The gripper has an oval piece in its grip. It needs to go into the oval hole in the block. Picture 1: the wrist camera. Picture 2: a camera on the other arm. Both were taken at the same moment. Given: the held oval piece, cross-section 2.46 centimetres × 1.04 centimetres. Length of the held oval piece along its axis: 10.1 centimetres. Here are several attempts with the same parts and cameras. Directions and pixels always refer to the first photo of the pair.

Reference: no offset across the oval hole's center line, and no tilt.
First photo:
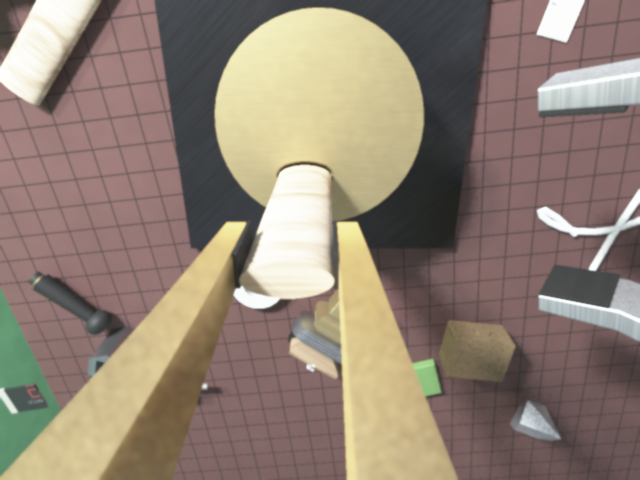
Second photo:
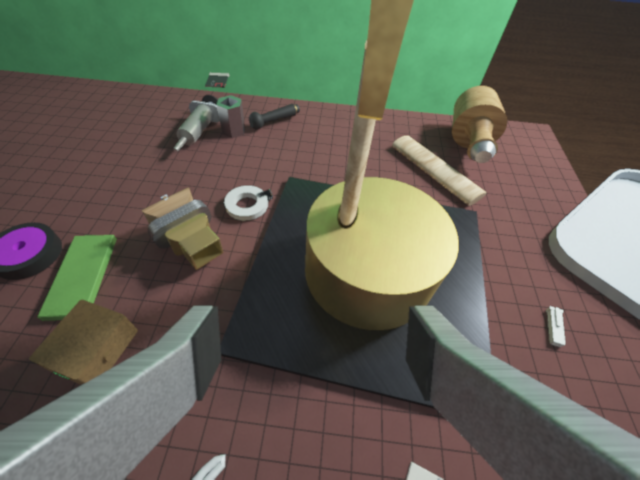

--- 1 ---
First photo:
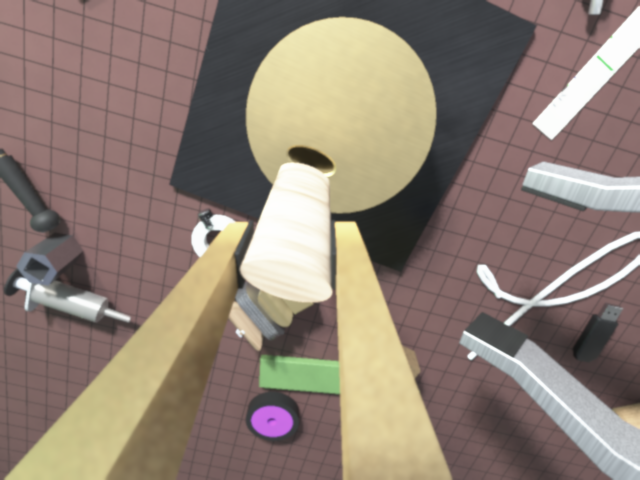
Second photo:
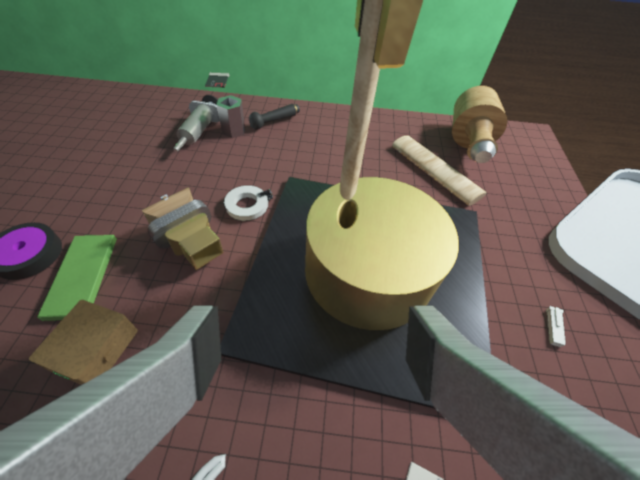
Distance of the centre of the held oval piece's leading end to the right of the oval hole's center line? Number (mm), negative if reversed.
-2.2

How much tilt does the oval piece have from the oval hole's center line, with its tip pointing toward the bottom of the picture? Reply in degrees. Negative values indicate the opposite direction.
0

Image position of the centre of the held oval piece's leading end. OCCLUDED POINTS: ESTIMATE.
(305, 176)

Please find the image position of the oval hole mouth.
(311, 160)

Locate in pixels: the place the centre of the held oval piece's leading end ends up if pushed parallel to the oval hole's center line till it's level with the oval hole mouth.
(307, 164)
